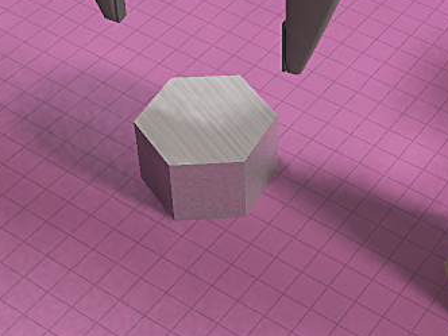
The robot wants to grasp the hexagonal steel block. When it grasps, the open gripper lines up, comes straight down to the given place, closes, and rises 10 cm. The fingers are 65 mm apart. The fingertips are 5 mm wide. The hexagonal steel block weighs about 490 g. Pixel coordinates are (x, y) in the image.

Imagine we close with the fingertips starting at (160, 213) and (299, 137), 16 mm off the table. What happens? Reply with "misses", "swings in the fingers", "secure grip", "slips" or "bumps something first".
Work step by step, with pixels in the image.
Way in: clear.
The fingers overlap it by 16 mm from their tips.
They meet a corner or a slope.
That's too steep for friction to hold.
Answer: slips
